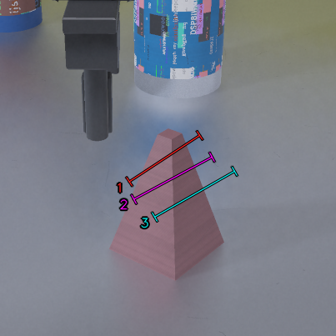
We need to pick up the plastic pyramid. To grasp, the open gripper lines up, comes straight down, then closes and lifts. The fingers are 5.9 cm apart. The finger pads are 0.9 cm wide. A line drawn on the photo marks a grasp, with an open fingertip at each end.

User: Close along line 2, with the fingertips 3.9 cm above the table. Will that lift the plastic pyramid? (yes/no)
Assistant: yes
